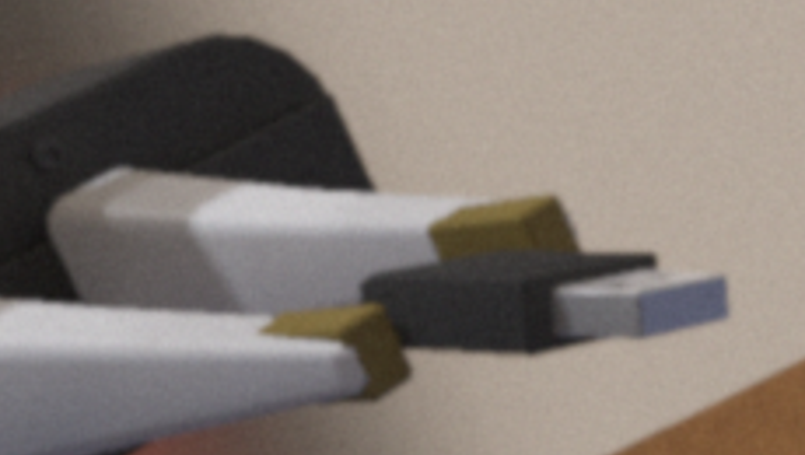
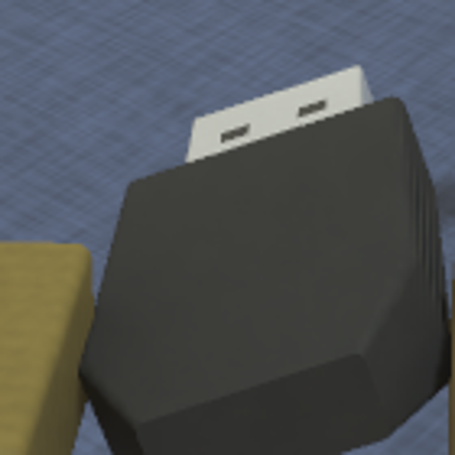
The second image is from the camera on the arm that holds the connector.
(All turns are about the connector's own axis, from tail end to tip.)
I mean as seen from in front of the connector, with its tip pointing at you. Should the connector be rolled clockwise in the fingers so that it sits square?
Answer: no
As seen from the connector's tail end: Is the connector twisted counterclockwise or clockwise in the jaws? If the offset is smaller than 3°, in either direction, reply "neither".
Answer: counterclockwise
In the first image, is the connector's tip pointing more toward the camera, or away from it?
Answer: toward
